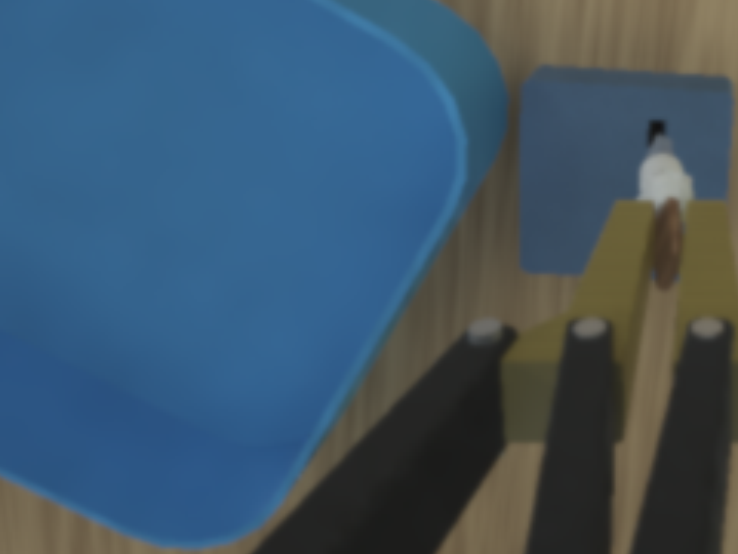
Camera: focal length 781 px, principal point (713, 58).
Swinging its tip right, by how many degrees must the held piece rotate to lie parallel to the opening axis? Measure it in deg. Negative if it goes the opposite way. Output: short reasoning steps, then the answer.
Tip at (658, 147)
50 mm back along its center line: (668, 249)
If it were straight, that would be at (640, 231)
The difference has a component of 31.2 px right
At about 4.91 px/mm, that's 31.2 / 4.91 = 6.4 mm
Its tail end leans asin(6.4 / 50) = 7° that way, so its tip points left
=> 7

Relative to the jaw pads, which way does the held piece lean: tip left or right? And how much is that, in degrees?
6° left

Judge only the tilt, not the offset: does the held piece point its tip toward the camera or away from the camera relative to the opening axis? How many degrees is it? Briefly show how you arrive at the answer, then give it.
Tip at (658, 147)
50 mm back along its center line: (668, 249)
If it were straight, that would be at (640, 231)
The difference has a component of 13.3 px away from the camera
At about 4.52 px/mm, that's 13.3 / 4.52 = 2.9 mm
Its tail end leans asin(2.9 / 50) = 3° that way, so its tip points toward the camera
=> 3° toward

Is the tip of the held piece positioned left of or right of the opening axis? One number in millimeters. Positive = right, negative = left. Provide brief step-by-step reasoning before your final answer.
Tip at (658, 147), opening at (656, 133)
Gap along the axis ≈ 8.4 mm
Pushed straight in, it lands at (660, 137)
Its miss has a component of 4.5 px right
Scale that way ≈ 3.63 px/mm
Offset = 4.5 / 3.63 = 1.2 mm
=> 1.2
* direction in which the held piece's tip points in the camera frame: [-0.11, -0.31, 0.94]
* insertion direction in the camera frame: [0.00, -0.23, 0.97]
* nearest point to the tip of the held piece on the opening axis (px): (654, 144)
